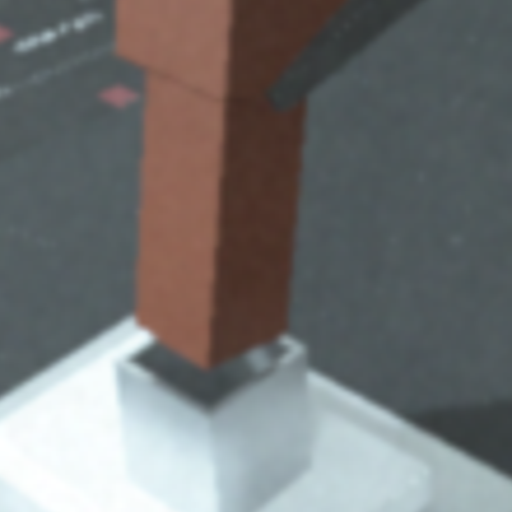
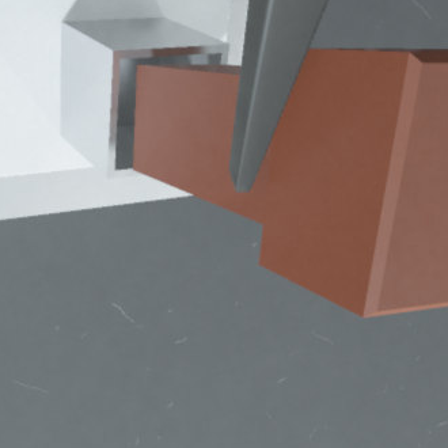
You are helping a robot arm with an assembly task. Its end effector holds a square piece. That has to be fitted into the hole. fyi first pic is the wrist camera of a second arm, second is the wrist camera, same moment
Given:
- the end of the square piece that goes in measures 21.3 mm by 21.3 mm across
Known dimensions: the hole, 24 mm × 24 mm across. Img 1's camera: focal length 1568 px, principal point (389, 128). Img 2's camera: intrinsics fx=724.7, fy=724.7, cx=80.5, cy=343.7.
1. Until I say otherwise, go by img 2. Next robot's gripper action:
Tilt the square piece's rear end 8 deg toward the bottom of the picture and 6 deg further from the camera, pivoting on its tip. Turn it 3 deg anticlockwise, as seen from its rear end. Then push it straight in.
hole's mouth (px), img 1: (210, 354)
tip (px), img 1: (211, 331)
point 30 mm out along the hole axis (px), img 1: (200, 229)
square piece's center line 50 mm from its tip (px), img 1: (227, 96)
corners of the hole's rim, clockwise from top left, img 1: (124, 359), (210, 303), (294, 349), (209, 409)
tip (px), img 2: (180, 117)
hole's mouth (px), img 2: (167, 112)
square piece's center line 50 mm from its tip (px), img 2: (327, 151)
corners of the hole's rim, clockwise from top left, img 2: (120, 59), (221, 52), (208, 160), (114, 170)
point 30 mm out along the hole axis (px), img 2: (237, 157)
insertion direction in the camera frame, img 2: [-0.35, -0.53, 0.77]
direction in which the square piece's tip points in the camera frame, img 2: [-0.34, -0.37, 0.86]
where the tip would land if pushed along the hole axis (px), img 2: (168, 110)
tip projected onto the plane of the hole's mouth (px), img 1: (213, 353)
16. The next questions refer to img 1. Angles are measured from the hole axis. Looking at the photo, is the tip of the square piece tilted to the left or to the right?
To the left.
